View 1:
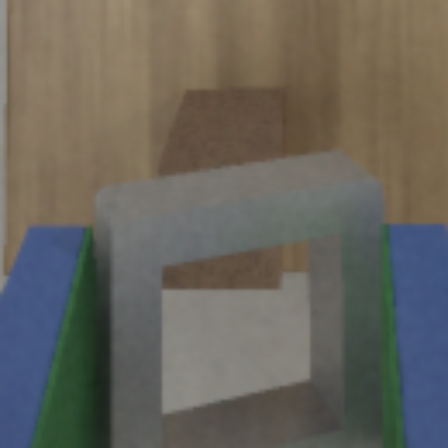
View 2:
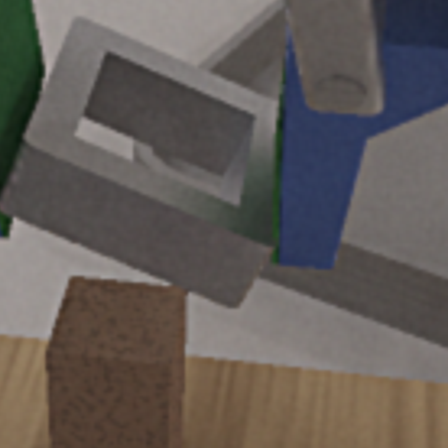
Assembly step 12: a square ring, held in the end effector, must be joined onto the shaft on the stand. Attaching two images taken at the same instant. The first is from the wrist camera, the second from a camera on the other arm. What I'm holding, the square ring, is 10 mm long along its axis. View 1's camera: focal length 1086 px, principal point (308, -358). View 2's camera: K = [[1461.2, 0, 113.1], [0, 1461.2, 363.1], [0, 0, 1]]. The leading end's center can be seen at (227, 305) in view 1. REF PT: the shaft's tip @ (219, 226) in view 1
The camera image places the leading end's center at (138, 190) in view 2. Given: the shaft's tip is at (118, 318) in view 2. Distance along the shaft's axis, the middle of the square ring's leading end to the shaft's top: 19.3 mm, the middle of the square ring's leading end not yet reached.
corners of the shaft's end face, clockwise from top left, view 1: (159, 163), (279, 162), (281, 289), (159, 290)
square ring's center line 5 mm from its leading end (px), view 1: (241, 327)
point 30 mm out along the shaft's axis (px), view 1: (193, 363)
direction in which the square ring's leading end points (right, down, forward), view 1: [-0.36, 0.10, 0.93]
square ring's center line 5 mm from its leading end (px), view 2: (154, 156)
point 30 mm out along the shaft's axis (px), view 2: (116, 108)
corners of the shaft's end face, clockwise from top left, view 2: (70, 275), (187, 287), (170, 365), (45, 351)
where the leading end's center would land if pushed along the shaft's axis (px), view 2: (137, 320)
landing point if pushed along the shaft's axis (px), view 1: (239, 224)
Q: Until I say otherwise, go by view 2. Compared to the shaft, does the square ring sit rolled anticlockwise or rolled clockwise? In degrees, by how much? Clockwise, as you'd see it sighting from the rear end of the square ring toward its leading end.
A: 0 deg
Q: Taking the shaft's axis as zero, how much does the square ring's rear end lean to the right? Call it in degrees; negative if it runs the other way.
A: +21
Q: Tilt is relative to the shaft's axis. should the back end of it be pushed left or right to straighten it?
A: left
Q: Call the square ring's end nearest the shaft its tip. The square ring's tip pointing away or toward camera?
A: away
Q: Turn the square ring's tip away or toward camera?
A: toward
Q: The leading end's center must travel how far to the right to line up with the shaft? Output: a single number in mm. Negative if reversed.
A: -2
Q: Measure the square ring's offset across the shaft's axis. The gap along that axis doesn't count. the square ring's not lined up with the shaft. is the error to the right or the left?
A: to the right
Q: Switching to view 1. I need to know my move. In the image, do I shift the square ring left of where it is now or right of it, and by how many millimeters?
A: Left of it, 2 mm
